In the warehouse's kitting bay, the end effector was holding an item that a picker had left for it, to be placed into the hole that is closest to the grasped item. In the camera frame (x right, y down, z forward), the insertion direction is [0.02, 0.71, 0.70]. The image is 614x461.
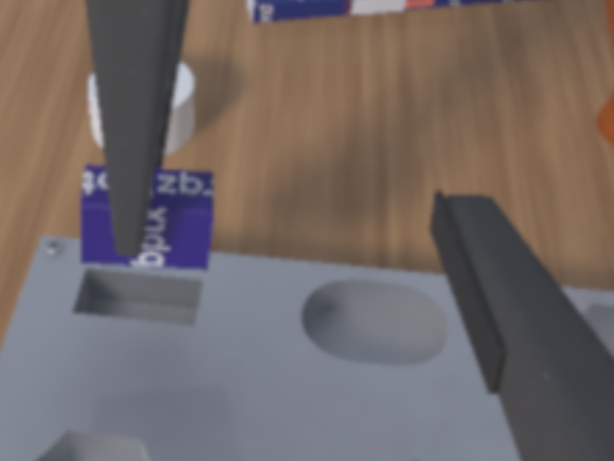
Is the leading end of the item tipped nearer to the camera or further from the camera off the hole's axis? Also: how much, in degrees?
further, 1°

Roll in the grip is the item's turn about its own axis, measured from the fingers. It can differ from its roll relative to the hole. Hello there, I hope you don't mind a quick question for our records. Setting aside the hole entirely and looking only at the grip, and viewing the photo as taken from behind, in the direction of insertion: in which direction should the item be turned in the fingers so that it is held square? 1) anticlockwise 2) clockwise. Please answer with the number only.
2

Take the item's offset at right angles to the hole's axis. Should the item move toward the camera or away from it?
away

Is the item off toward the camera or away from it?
toward

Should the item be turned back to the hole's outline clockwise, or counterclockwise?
clockwise

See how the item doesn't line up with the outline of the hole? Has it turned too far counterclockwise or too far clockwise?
counterclockwise

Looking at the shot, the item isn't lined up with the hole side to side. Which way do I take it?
Left

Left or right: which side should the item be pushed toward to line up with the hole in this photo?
left
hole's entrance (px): (138, 296)
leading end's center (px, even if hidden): (146, 246)
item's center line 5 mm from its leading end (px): (146, 233)
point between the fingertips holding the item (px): (139, 213)
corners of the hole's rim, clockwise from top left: (85, 267), (203, 279), (194, 326), (72, 312)
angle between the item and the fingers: 0°
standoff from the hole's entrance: 21.7 mm
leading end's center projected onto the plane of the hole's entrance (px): (149, 303)
